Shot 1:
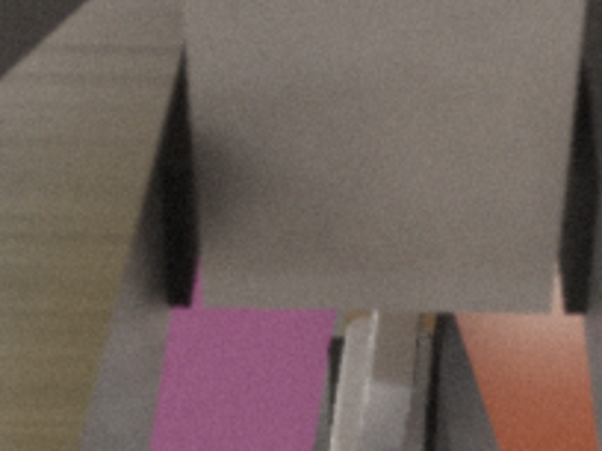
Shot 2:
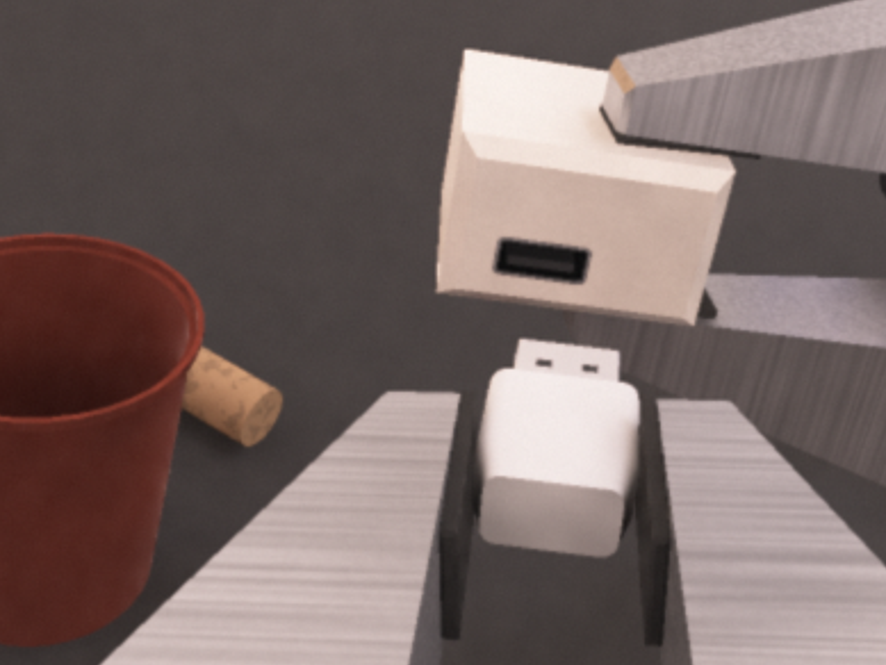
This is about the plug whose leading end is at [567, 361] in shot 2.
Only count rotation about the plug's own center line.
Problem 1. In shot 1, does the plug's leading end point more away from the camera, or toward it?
Toward
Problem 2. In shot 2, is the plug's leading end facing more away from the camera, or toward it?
Away
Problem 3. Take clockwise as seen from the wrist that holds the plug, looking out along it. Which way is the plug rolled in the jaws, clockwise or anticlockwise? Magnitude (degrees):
Clockwise, 5 deg
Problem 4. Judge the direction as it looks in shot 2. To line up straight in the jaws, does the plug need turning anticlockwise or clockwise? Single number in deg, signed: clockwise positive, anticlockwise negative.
-5
